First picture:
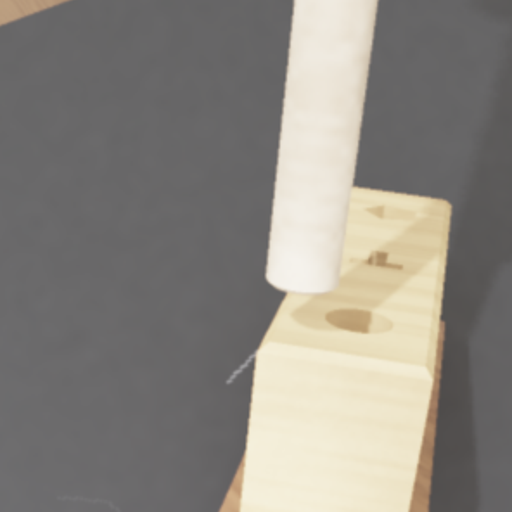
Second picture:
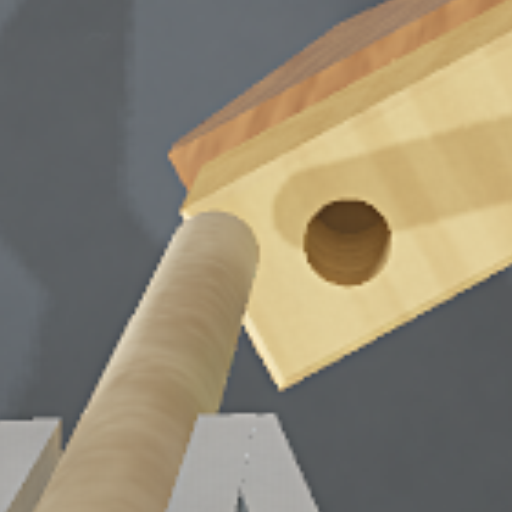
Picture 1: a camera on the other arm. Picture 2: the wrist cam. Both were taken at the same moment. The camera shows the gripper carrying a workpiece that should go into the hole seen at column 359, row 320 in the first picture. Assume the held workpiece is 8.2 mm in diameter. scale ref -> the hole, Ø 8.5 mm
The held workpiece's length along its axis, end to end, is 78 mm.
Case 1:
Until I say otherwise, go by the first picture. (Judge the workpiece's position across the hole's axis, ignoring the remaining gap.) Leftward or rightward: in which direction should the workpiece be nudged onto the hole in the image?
Rightward
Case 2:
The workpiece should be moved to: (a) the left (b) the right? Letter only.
b
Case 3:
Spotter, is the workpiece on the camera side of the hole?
Yes
